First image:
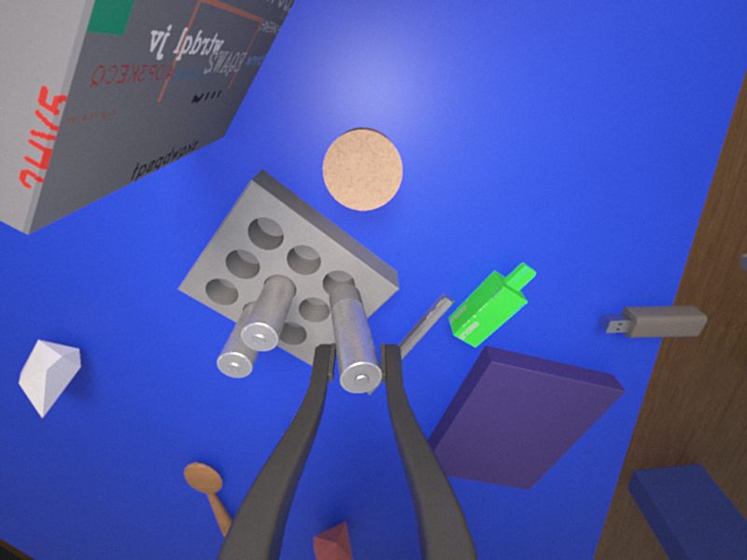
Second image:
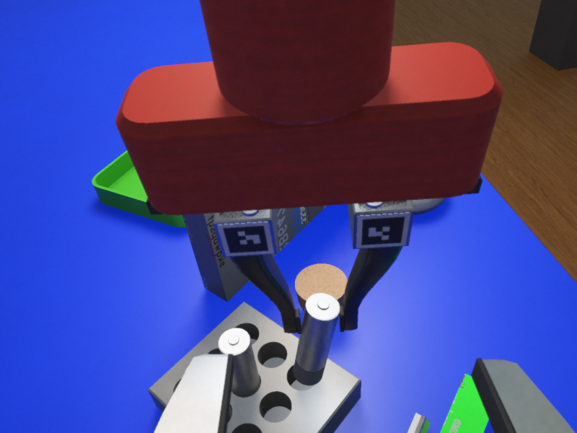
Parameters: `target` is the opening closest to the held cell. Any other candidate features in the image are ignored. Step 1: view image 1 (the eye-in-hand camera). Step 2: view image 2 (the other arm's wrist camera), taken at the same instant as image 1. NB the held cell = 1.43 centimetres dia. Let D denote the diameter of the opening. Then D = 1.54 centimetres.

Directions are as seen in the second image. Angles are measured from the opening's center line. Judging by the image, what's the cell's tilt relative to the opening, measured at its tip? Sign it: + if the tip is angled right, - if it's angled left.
-10°
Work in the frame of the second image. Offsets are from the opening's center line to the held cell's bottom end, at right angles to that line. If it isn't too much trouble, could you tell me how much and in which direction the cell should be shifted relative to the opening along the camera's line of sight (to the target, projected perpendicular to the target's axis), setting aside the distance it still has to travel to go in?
2.5 mm away from the camera
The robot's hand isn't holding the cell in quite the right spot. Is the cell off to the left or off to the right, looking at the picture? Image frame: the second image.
It's off to the right.
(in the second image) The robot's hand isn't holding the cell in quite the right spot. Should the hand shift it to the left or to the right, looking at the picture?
It should shift it to the left.
